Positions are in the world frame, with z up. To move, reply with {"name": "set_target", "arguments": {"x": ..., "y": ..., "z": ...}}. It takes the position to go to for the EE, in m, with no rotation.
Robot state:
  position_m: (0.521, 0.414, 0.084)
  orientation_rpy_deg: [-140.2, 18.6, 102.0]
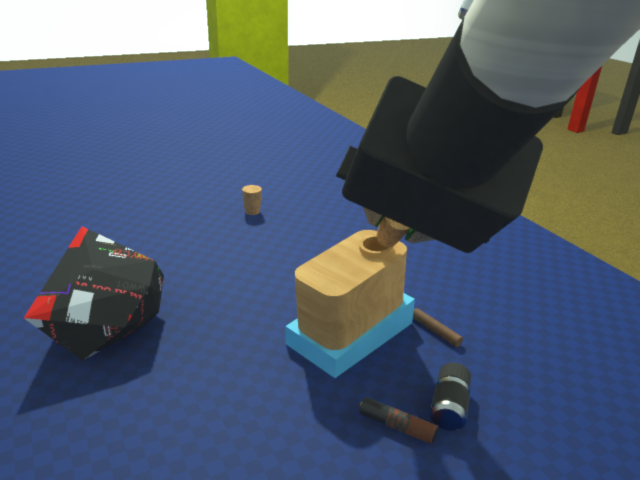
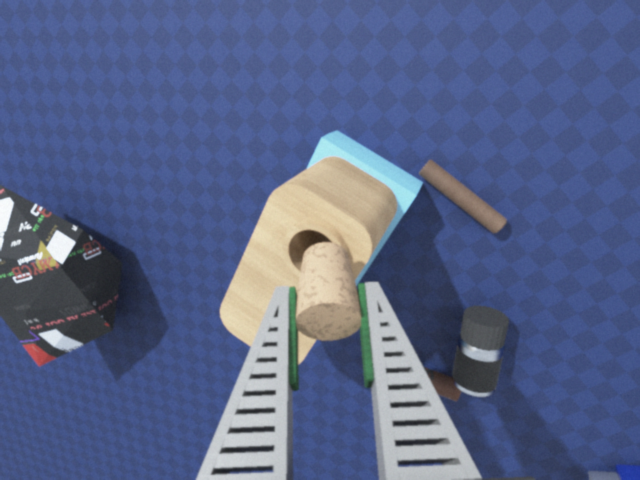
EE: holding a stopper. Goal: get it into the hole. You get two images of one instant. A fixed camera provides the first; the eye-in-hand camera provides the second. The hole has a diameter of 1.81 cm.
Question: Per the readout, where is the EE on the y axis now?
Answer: 0.414 m

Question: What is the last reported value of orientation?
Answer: [-140.2, 18.6, 102.0]
